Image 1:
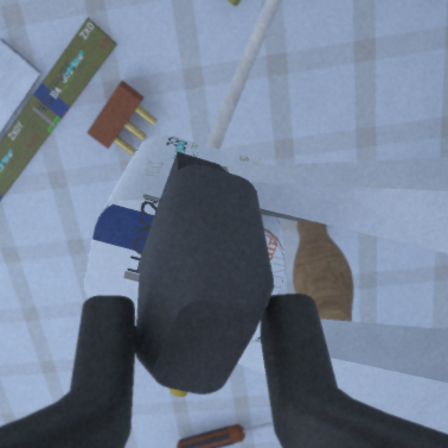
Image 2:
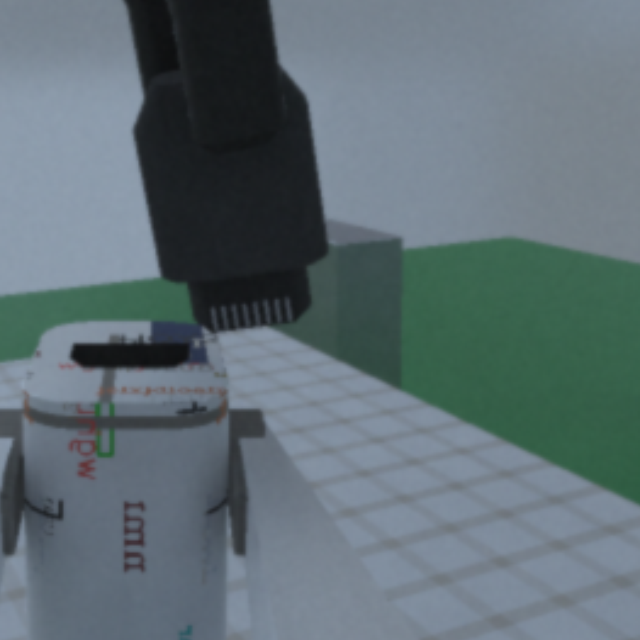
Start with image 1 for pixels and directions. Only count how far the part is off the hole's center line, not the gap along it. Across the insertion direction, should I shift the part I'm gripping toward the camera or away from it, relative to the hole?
I should shift it away from the camera.
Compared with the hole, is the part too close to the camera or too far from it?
Too close
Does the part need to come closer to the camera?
No.
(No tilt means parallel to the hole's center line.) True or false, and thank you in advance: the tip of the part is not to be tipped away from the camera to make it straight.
False
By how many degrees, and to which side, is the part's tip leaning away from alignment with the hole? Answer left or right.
8 degrees, left
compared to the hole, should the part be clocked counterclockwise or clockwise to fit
counterclockwise
